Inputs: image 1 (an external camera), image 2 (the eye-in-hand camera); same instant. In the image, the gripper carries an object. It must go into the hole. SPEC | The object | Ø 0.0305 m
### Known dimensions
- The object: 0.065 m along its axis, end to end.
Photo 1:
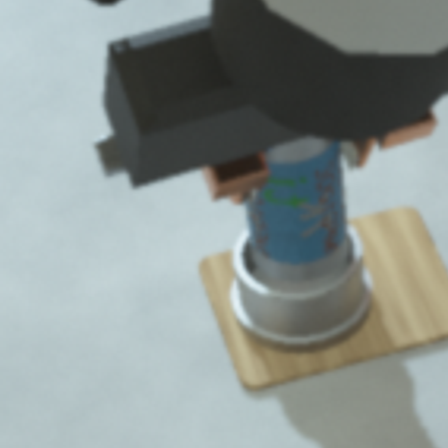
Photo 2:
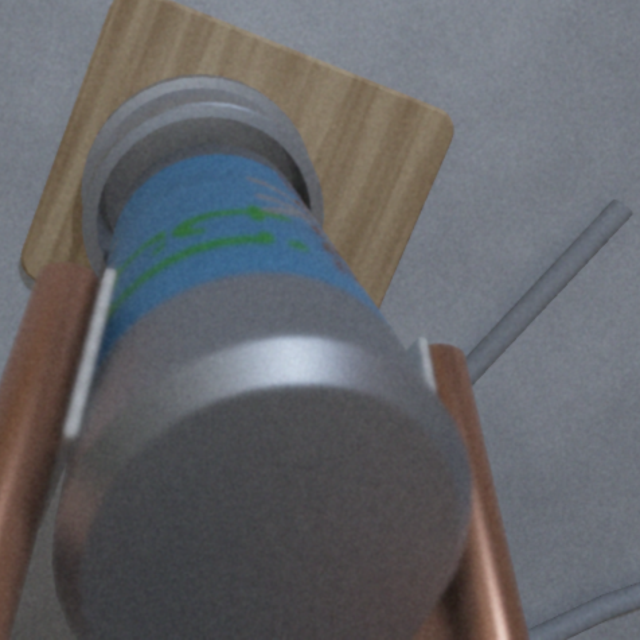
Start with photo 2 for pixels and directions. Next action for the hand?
It's lined up and straight, so slide it straight in.
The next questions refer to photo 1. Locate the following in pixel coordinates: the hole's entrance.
[297, 252]
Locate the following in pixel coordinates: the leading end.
[300, 250]
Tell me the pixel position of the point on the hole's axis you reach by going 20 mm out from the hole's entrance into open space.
[292, 206]
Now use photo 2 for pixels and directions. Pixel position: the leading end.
[210, 230]
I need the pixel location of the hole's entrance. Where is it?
[207, 221]
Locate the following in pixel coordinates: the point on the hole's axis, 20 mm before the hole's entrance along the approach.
[217, 271]
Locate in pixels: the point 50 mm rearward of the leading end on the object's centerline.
[251, 423]
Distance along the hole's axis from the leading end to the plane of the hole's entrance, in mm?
1 mm
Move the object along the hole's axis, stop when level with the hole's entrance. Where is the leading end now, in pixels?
[210, 228]
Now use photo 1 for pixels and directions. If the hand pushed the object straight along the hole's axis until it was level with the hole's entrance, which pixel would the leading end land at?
[301, 253]
